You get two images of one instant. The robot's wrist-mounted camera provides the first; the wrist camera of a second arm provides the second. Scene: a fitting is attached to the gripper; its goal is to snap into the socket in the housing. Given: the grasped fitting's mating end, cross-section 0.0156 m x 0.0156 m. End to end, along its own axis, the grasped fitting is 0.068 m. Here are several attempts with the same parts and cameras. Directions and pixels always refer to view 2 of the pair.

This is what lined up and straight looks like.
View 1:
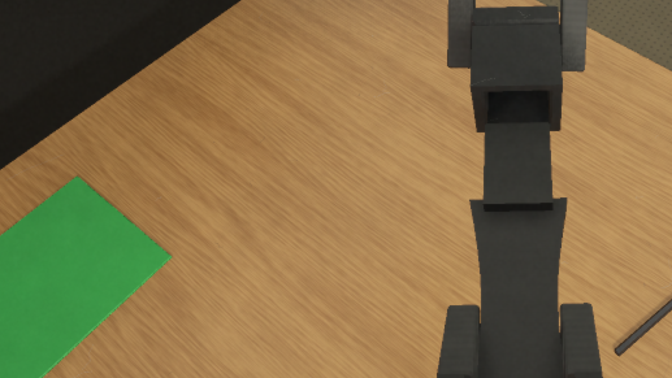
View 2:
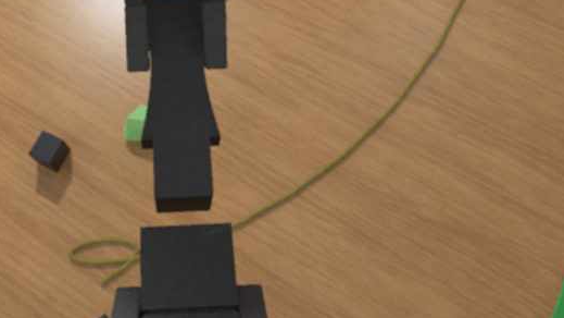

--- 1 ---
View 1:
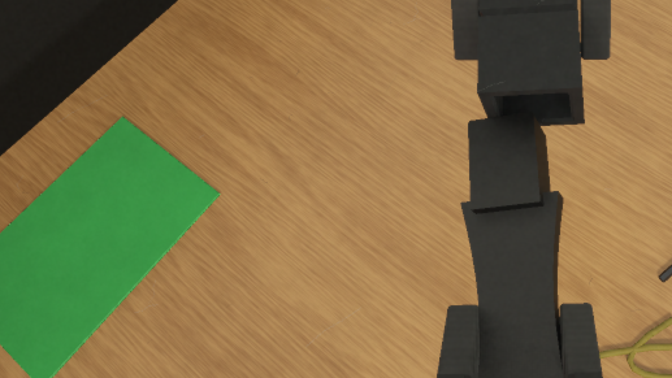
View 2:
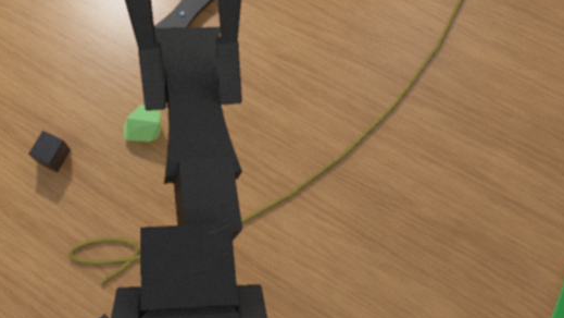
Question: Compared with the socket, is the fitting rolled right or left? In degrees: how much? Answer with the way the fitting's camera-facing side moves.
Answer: 7 deg right

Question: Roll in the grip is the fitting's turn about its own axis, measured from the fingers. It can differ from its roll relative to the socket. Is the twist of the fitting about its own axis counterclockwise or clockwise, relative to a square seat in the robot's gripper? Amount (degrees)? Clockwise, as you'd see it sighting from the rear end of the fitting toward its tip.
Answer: 11 deg counterclockwise

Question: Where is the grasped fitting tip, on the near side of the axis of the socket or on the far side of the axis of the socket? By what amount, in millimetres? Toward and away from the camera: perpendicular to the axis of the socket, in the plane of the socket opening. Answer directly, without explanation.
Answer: 9 mm to the far side

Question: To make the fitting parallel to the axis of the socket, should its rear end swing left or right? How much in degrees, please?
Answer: 3 deg right

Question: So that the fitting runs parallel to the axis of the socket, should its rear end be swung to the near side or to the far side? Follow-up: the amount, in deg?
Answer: 0 deg

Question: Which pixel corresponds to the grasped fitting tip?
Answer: (210, 239)

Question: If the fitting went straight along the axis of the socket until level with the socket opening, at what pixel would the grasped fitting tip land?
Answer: (210, 241)

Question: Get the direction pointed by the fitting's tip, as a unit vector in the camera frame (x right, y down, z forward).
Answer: [0.10, 0.87, -0.49]

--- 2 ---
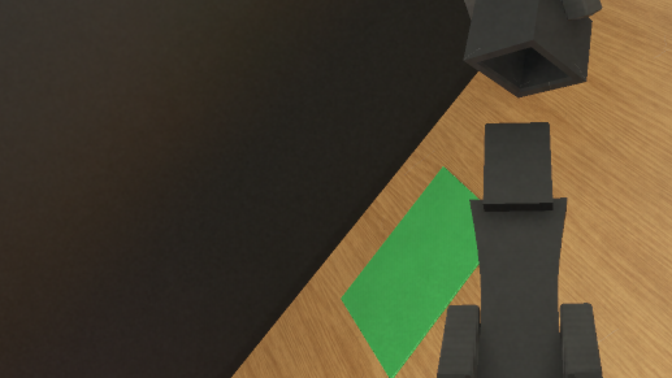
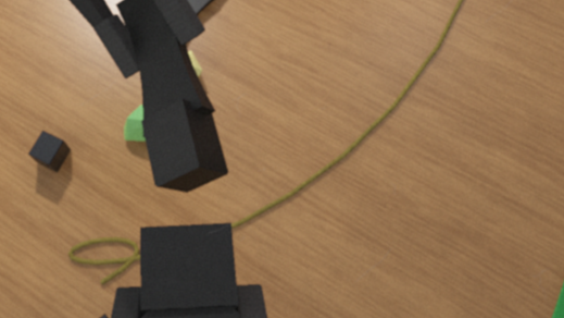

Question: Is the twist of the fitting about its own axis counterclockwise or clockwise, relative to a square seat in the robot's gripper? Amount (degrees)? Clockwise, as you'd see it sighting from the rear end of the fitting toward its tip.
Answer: 0 deg

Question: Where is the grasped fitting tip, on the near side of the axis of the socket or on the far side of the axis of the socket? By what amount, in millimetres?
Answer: 4 mm to the far side

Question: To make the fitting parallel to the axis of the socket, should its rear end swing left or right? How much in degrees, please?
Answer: 10 deg right

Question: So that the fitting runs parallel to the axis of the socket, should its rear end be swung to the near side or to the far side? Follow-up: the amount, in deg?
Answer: 0 deg

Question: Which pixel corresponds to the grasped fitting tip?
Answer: (192, 180)

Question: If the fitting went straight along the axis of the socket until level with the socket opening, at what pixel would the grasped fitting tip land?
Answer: (196, 238)

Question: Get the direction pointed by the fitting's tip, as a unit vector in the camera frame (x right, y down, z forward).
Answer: [0.23, 0.84, -0.48]

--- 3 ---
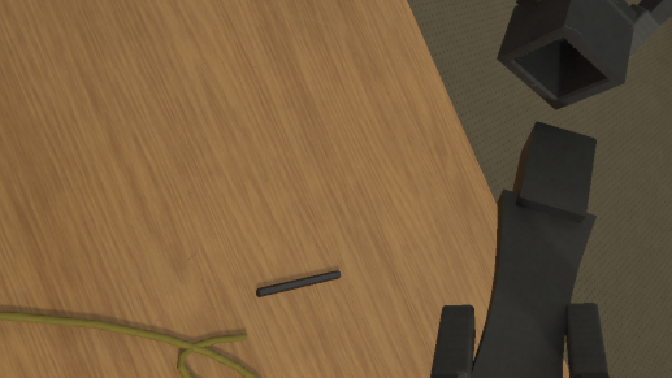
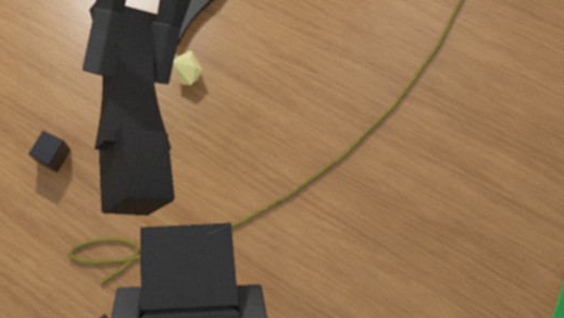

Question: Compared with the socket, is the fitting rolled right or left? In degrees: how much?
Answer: 32 deg right

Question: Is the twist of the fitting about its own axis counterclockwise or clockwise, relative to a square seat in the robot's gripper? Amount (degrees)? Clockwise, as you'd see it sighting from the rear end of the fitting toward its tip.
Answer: 14 deg clockwise

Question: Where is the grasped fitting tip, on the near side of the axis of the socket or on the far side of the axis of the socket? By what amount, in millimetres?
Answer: 9 mm to the far side

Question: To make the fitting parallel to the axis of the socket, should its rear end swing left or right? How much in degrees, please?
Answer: 4 deg right

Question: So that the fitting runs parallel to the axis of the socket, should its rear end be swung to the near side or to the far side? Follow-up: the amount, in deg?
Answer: 0 deg

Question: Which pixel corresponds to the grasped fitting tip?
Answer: (138, 207)

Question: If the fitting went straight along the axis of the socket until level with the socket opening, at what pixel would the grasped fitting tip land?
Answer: (138, 245)

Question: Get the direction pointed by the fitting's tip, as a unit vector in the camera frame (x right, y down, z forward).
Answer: [0.12, 0.86, -0.49]

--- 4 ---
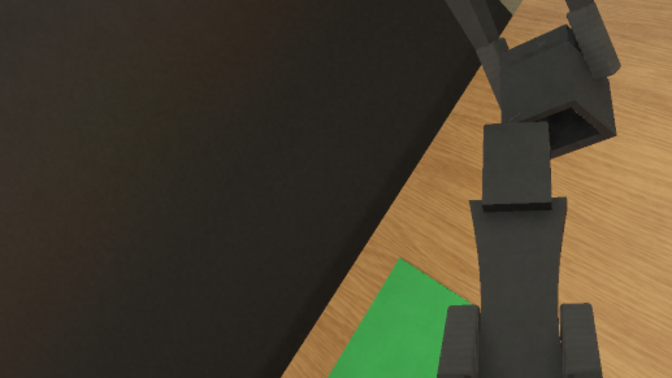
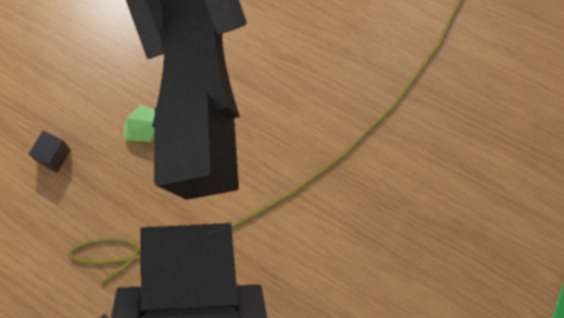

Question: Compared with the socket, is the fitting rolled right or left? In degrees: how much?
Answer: 31 deg left

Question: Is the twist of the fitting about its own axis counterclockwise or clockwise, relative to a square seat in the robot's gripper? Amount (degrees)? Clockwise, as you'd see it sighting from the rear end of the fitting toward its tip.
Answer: 2 deg counterclockwise

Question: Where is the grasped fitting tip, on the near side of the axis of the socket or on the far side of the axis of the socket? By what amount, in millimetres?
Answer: 16 mm to the near side

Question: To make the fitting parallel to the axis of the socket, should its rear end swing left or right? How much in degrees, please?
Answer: 2 deg left

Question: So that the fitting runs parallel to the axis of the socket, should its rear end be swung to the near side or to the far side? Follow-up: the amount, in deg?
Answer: 0 deg

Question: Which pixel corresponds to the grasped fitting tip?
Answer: (197, 188)

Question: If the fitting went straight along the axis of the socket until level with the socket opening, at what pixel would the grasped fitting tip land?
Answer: (199, 219)

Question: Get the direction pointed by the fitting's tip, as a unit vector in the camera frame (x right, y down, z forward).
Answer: [0.02, 0.87, -0.49]
